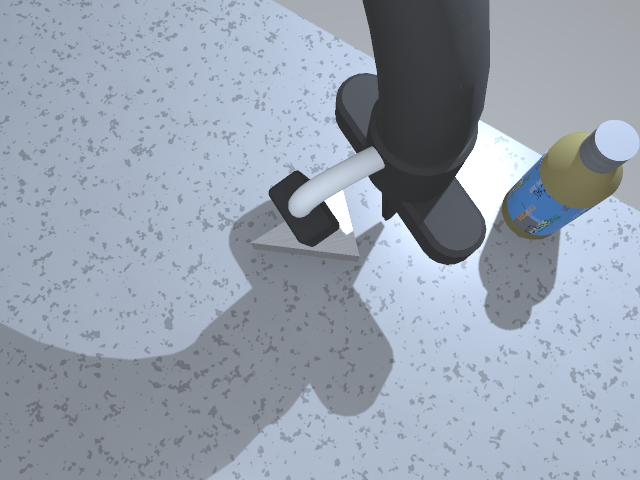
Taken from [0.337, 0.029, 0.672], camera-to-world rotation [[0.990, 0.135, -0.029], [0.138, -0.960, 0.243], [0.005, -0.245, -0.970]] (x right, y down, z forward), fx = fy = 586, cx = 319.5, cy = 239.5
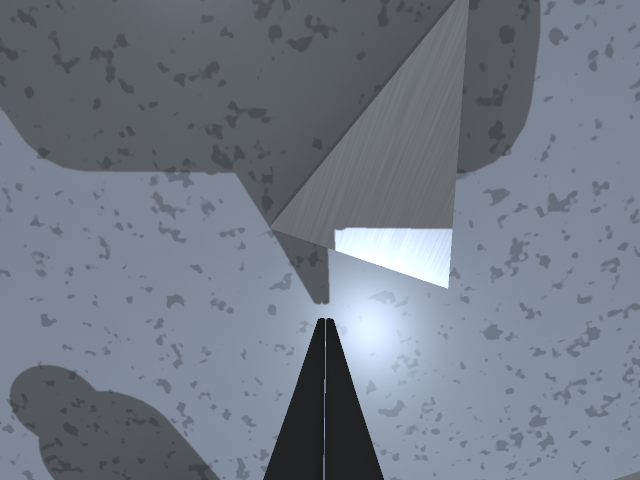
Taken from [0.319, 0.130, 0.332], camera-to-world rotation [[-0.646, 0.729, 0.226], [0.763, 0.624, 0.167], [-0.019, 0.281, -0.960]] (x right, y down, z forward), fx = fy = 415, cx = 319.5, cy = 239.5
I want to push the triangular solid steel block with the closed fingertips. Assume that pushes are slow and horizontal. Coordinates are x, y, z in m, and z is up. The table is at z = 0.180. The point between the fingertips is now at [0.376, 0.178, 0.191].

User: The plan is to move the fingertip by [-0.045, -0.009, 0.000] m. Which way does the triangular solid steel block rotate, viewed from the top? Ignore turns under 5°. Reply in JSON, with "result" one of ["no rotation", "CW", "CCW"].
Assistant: {"result": "CCW"}
